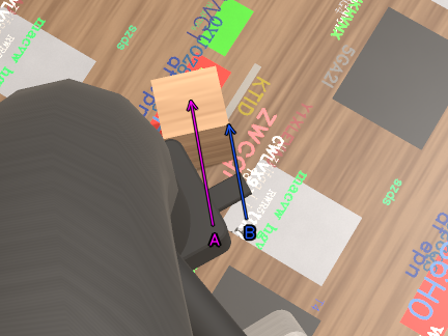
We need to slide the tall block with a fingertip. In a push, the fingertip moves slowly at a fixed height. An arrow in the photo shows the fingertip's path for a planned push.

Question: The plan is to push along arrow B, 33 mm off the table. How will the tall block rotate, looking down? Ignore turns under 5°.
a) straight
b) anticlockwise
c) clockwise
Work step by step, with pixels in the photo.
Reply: The push goes from (246, 218) to (228, 125).
In the photo, it goes mostly up.
The center of mass is at (195, 122).
The push's line passes right of the center of mass.
Pushing up, right of the center of mass, turns it counterclockwise.
Answer: b
